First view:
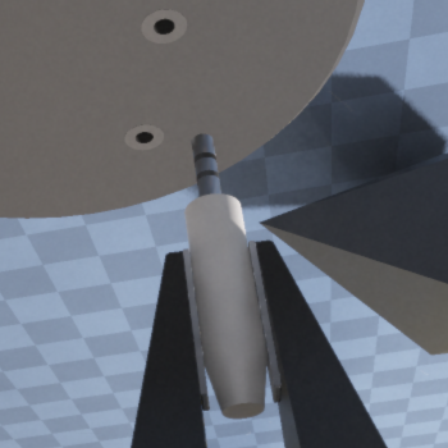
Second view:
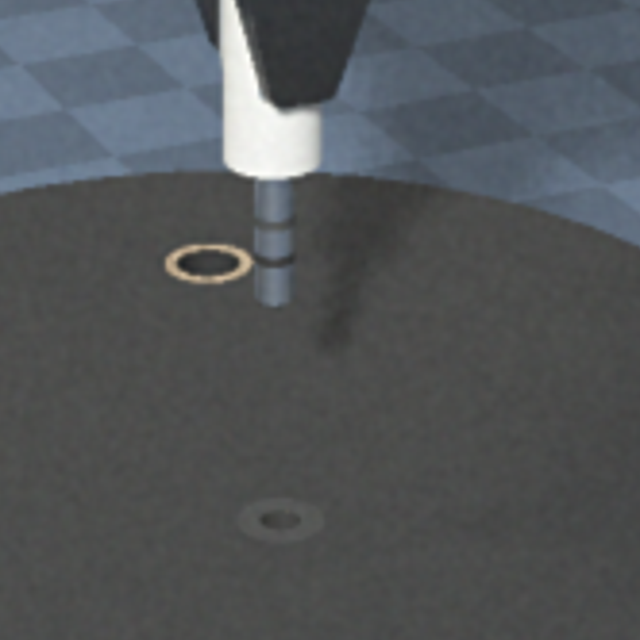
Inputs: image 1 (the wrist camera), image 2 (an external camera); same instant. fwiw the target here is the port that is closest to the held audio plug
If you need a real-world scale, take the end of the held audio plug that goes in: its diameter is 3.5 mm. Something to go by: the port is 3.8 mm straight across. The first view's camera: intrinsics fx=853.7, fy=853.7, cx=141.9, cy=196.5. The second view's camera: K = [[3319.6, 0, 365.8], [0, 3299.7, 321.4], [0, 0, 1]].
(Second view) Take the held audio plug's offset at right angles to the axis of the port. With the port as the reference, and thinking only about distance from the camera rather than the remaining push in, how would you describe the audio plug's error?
Closer to the camera than the target

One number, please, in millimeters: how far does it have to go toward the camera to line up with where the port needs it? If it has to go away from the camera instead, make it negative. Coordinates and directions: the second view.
-4.0 mm
